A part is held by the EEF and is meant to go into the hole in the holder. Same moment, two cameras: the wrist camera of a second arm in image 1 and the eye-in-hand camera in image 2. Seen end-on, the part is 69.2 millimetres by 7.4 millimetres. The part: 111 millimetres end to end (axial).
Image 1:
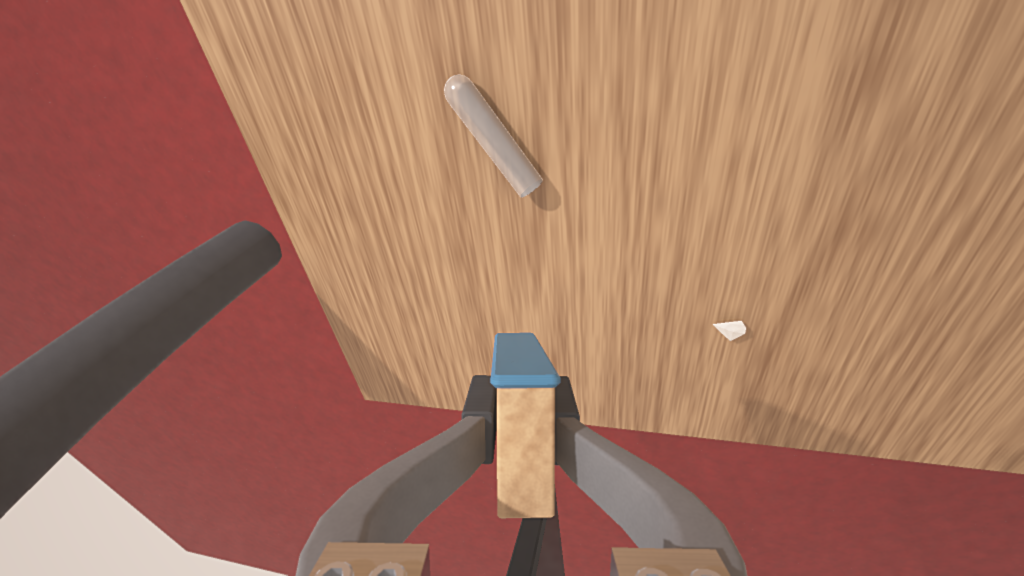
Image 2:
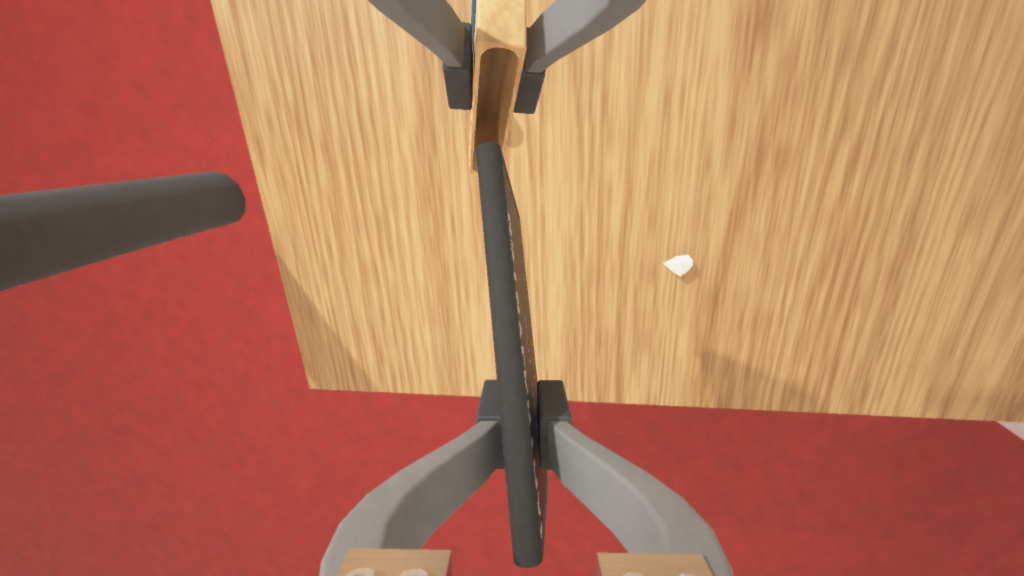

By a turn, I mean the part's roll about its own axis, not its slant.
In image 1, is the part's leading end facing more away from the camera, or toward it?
toward
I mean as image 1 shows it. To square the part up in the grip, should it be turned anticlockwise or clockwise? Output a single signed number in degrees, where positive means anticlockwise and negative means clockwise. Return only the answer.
5
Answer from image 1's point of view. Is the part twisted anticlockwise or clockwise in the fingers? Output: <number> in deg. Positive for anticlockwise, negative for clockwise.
-5
